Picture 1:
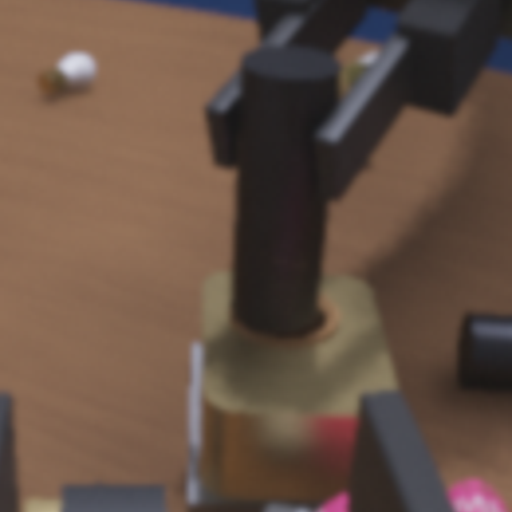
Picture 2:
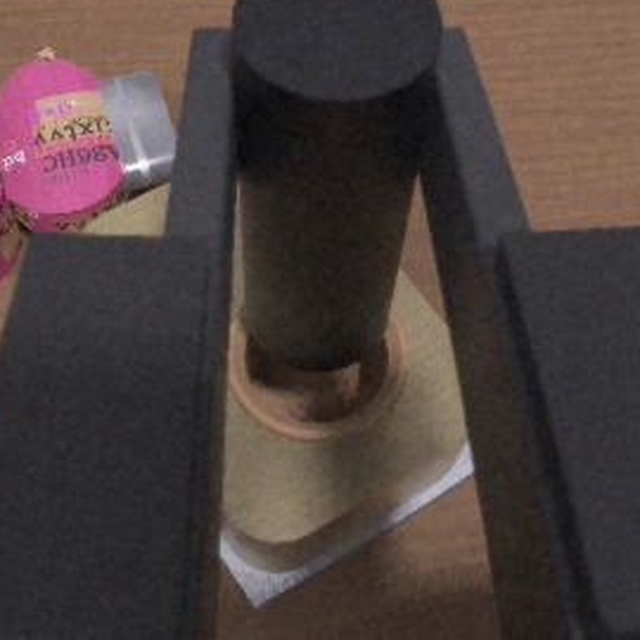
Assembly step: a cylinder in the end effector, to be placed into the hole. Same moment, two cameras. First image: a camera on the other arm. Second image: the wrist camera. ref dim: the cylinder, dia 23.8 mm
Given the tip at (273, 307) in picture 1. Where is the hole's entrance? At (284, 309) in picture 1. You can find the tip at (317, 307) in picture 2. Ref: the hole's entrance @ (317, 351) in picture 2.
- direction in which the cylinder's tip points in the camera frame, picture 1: [0.01, 0.82, 0.57]

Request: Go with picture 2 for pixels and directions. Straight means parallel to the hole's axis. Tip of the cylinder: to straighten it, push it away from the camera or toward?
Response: Away
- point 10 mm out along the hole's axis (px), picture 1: (287, 277)
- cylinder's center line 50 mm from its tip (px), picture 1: (286, 133)
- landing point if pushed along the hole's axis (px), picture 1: (272, 319)

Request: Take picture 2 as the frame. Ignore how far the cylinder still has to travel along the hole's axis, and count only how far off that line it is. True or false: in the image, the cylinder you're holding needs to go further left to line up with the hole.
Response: False

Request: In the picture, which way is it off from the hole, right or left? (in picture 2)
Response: left

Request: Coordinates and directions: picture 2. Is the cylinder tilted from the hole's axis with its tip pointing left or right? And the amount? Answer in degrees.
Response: right, 0.6°
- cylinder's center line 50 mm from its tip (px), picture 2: (330, 120)
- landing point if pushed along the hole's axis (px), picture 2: (316, 317)
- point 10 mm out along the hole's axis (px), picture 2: (320, 327)

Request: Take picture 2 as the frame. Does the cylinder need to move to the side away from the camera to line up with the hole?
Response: No

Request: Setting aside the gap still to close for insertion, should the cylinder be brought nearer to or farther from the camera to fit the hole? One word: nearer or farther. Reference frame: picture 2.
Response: nearer
